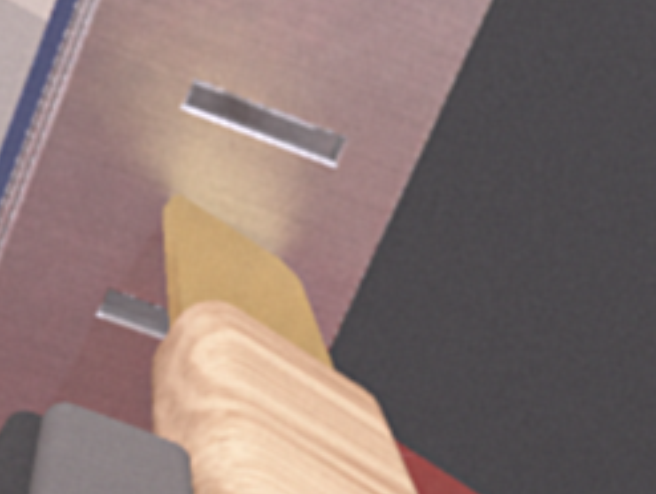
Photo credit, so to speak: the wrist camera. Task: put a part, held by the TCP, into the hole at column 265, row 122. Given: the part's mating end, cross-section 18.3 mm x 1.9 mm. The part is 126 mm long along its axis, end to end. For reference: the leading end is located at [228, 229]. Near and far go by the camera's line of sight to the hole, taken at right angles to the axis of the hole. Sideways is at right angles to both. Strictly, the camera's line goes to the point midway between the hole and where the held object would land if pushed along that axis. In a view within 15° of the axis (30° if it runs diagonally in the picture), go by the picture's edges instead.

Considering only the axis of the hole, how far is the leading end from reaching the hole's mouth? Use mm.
Can't tell exactly from nearly end-on: about 0 to 10 mm. A side view would settle it.
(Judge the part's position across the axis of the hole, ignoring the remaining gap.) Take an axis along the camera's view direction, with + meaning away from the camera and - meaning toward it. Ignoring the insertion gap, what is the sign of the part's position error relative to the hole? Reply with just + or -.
+
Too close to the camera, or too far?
Too far.
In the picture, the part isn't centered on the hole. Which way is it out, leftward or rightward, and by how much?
Leftward, 8.7 mm
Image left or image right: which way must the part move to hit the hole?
Image right
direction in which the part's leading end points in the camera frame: [0.00, -0.27, 0.96]
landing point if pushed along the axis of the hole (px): [227, 228]
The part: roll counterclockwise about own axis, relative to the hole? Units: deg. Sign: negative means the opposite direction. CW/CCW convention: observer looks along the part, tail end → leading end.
-12
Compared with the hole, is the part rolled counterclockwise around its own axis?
no
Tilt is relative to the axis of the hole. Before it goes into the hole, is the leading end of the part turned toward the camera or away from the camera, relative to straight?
away
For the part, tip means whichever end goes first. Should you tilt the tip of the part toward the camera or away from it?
toward
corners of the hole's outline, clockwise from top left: [195, 81], [346, 139], [334, 164], [184, 106]
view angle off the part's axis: 14°
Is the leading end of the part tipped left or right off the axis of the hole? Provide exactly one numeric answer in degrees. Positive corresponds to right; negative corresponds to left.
0
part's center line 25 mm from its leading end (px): [240, 283]
